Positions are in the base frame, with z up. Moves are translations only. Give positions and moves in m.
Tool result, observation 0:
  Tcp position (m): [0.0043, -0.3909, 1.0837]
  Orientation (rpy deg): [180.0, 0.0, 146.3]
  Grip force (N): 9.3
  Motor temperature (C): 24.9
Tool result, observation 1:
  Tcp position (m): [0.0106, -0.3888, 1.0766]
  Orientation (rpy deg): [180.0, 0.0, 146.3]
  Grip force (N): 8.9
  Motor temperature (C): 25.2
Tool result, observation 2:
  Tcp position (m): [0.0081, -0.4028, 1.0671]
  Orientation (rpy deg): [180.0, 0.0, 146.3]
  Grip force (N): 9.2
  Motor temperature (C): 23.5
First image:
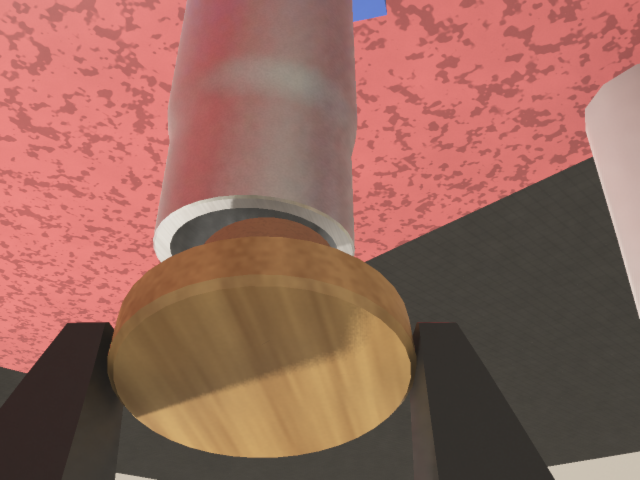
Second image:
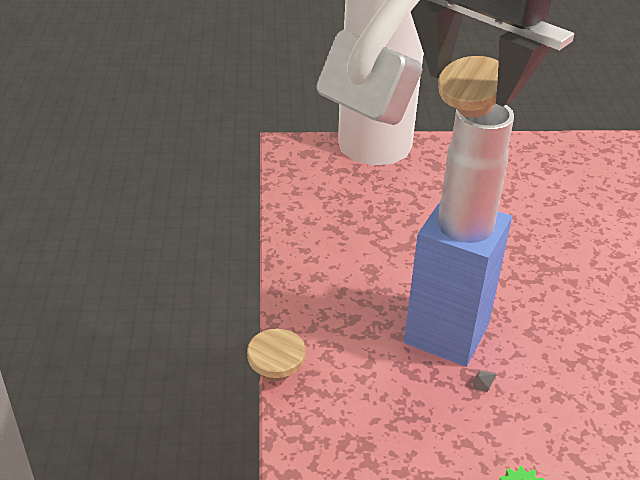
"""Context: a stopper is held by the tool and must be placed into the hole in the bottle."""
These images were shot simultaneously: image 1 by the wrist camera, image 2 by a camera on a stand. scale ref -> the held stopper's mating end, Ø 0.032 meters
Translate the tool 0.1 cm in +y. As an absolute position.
[0.0081, -0.4018, 1.0671]
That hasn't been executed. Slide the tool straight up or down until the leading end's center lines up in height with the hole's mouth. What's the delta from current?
[0.0000, 0.0000, -0.0084]
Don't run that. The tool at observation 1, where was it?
[0.0106, -0.3888, 1.0766]
